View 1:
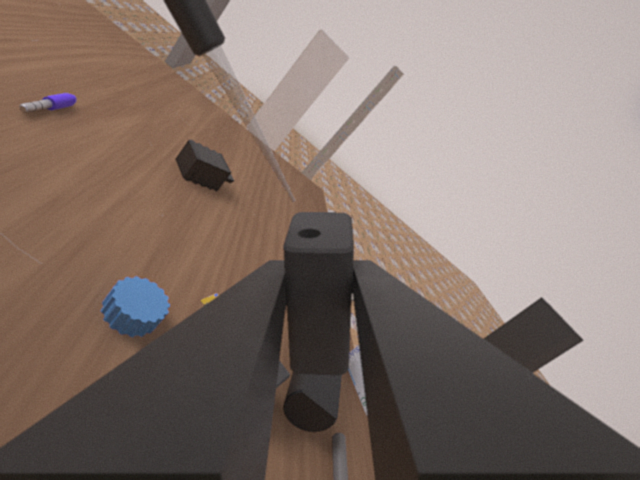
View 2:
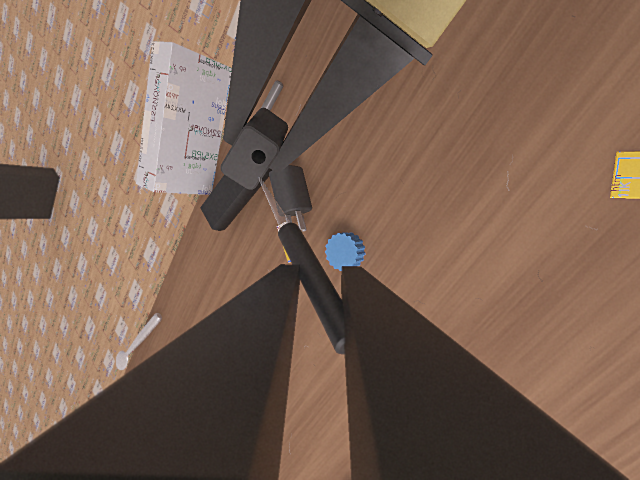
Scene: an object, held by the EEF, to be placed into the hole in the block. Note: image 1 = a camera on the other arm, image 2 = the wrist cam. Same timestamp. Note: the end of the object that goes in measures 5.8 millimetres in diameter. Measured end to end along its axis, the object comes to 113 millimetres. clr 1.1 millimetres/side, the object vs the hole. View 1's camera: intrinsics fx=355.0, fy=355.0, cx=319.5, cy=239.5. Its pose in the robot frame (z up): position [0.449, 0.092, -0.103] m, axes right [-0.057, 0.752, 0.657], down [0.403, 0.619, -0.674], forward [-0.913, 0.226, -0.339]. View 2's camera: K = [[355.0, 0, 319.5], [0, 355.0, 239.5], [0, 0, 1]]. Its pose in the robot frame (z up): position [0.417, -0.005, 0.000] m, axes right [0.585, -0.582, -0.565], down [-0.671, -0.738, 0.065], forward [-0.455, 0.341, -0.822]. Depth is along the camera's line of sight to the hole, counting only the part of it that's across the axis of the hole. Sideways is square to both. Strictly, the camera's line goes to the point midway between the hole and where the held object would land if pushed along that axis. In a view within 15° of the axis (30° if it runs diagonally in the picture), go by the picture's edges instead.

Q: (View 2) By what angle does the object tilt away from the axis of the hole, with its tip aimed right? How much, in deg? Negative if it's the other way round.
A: -24
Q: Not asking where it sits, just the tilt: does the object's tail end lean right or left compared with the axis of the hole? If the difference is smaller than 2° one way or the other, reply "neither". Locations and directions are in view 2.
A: right
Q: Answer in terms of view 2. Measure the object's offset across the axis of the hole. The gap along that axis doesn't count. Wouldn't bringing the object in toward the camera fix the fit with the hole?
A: Yes
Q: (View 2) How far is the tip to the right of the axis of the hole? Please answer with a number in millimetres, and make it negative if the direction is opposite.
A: 5
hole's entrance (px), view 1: [309, 233]
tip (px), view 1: [293, 201]
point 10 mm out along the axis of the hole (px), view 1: [308, 205]
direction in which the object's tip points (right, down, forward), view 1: [0.41, 0.78, 0.48]
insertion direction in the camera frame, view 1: [0.00, 0.90, 0.44]
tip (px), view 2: [259, 177]
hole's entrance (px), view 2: [258, 156]
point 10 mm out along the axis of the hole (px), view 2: [255, 162]
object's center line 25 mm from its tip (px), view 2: [272, 201]
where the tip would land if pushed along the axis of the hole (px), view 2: [261, 171]
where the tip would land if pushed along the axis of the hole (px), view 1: [294, 225]
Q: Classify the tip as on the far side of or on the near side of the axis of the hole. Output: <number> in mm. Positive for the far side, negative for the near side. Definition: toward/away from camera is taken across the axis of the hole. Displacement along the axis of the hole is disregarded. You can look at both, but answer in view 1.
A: 7
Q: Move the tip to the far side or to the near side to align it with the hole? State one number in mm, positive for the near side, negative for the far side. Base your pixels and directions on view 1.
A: 7
